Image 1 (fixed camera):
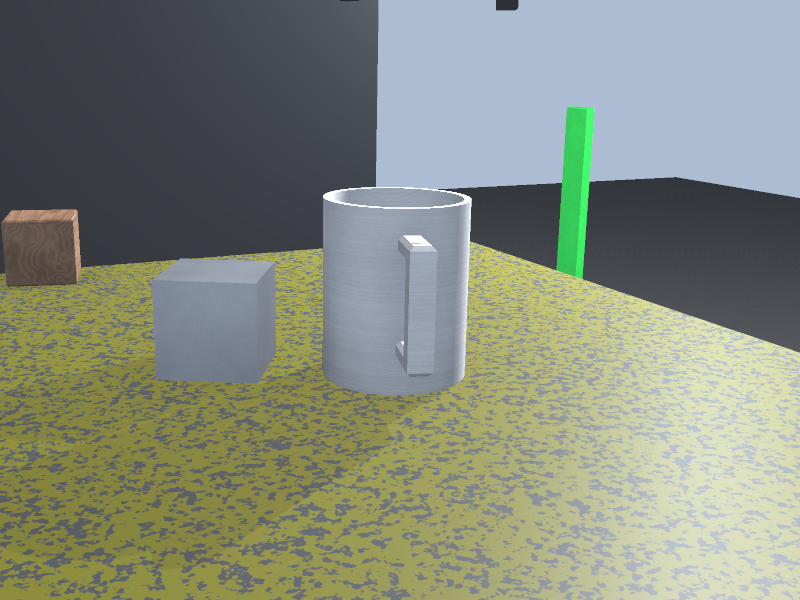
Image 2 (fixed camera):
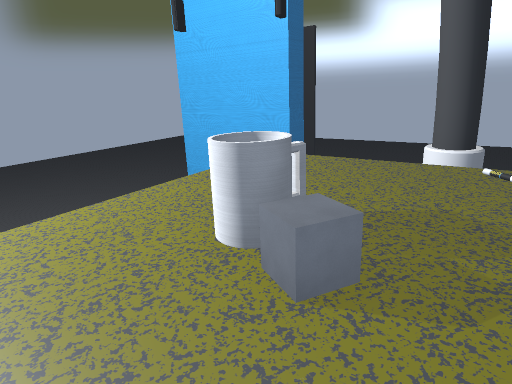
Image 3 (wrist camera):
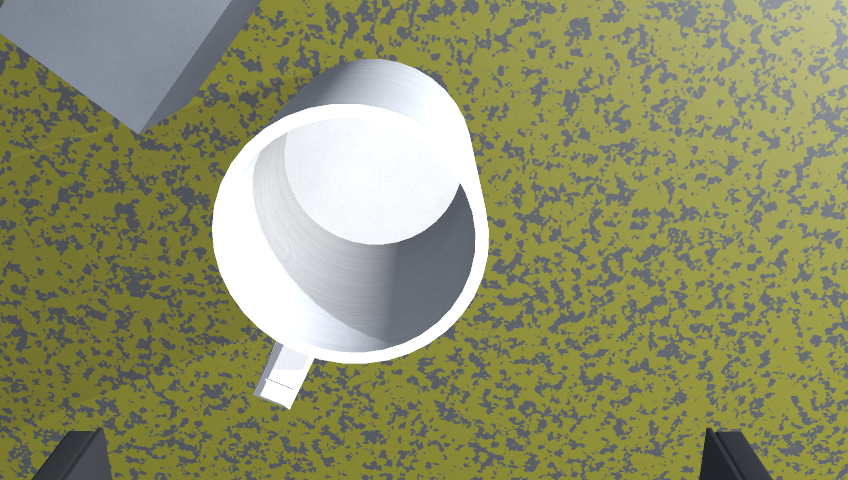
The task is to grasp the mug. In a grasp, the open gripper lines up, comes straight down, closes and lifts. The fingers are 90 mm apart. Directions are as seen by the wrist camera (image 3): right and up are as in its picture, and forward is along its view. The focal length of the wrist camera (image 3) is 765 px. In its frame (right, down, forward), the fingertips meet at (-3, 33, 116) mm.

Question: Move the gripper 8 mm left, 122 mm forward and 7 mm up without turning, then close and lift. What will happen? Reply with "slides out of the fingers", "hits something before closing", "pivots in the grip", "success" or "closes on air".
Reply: success
